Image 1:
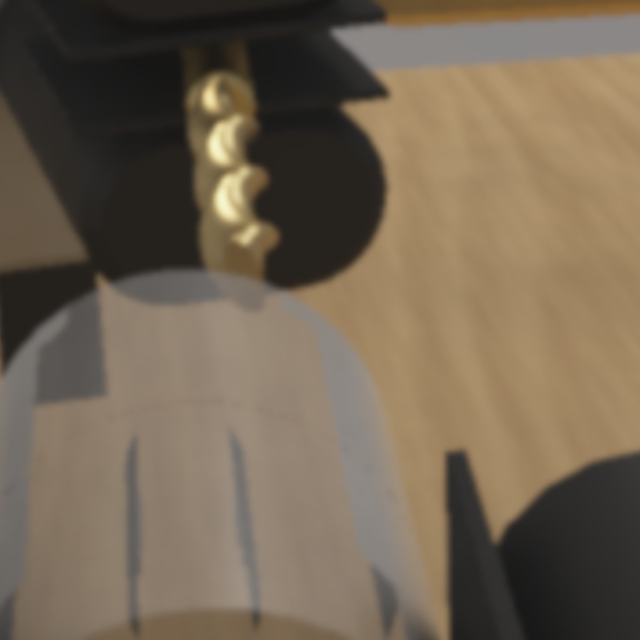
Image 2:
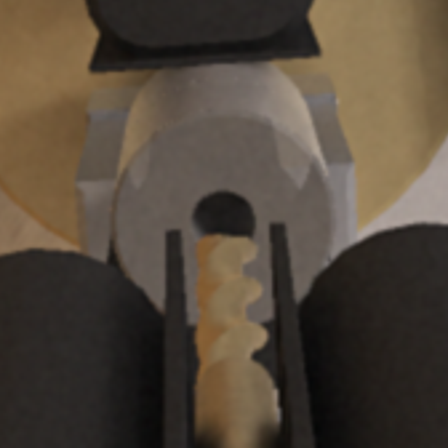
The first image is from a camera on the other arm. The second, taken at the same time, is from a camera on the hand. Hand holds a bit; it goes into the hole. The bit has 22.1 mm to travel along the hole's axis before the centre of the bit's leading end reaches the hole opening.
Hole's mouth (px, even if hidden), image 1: x=184, y=465
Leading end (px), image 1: x=244, y=276
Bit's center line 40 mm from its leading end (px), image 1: x=214, y=59
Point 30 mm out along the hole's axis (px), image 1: x=169, y=232
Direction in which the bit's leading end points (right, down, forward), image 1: [-0.02, 0.48, -0.88]
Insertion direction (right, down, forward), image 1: [-0.02, 0.48, -0.88]
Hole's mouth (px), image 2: x=223, y=222
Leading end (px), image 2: x=226, y=249
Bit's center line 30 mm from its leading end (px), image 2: x=235, y=397
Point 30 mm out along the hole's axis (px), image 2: x=229, y=337
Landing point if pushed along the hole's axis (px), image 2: x=222, y=176
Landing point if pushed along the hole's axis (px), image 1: x=269, y=456
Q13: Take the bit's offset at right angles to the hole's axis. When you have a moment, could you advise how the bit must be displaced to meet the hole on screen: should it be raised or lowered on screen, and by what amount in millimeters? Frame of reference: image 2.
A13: Lowered, 3 mm
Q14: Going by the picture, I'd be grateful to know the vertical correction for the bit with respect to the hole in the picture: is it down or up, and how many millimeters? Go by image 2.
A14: Down, 3 mm
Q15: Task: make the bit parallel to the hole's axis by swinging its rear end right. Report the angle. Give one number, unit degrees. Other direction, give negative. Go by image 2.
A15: 0.0
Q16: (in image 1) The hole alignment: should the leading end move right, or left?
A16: Left
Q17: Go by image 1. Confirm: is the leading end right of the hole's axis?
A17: Yes
